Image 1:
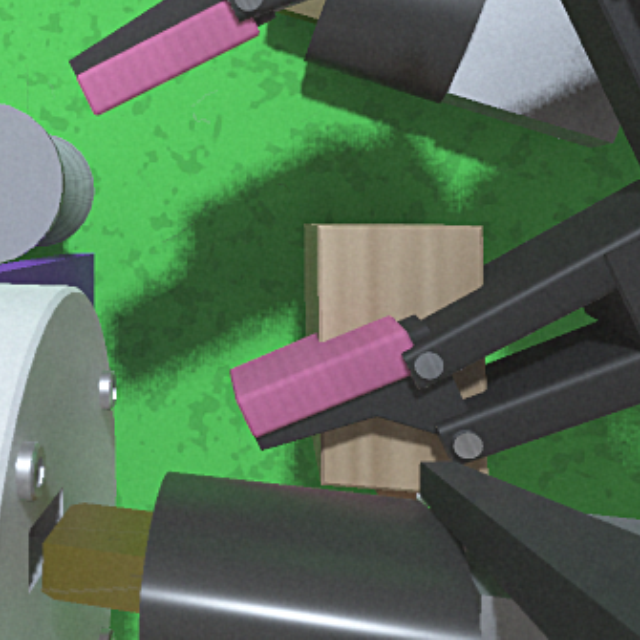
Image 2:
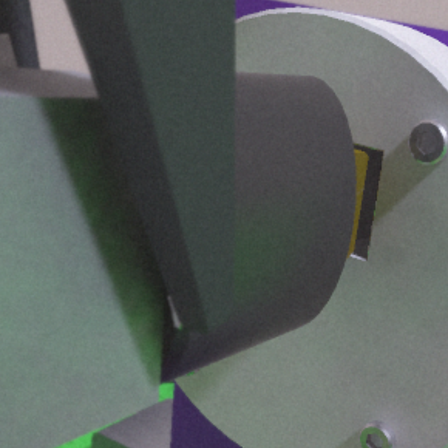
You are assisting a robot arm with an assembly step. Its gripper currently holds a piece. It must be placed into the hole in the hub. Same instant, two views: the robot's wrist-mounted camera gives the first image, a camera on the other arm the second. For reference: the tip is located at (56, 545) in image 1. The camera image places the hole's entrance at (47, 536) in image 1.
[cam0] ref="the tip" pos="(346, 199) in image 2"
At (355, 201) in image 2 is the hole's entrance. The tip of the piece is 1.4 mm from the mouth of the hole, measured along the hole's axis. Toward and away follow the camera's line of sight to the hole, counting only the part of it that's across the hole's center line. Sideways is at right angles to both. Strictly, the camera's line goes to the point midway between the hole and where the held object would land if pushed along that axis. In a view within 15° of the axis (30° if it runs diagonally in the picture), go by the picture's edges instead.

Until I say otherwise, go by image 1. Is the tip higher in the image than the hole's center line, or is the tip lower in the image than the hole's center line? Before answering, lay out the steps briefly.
Tip at (56, 545), hole at (47, 536)
Gap along the axis ≈ 1.4 mm
Pushed straight in, it lands at (46, 544)
Its miss has a component of 8.2 px down in the image
Scale that way ≈ 8.13 px/mm
Offset = 8.2 / 8.13 = 1.0 mm
Final answer: Lower

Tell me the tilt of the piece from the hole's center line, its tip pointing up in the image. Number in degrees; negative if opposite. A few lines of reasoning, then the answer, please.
Tip at (56, 545)
50 mm back along its center line: (476, 605)
If it were straight, that would be at (476, 594)
The difference has a component of 11.6 px down in the image
At about 9.46 px/mm, that's 11.6 / 9.46 = 1.2 mm
Its rear end leans asin(1.2 / 50) = 1° that way, so its tip points up in the image
Final answer: 1

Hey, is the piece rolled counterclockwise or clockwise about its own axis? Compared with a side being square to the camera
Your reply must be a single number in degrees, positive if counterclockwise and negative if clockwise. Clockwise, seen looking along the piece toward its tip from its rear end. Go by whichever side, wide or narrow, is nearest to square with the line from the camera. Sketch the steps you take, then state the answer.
Across its tip, its midline runs from (56, 568) to (57, 522)
Square to the camera, that would run from (54, 570) to (59, 521)
So it's rolled about 20° counterclockwise
Final answer: 20

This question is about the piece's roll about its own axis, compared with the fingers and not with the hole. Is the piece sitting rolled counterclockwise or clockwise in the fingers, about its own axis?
Clockwise
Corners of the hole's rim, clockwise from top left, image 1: (62, 489), (62, 540), (29, 590), (29, 531)
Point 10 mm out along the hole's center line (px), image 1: (122, 544)
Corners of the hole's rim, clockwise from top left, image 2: (344, 142), (382, 151), (365, 259), (330, 248)
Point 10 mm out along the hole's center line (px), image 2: (322, 209)
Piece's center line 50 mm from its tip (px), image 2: (95, 247)
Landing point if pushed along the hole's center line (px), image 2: (350, 199)

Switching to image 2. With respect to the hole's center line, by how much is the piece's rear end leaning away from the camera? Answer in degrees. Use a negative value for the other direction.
1

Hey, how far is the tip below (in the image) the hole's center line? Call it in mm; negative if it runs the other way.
-0.6
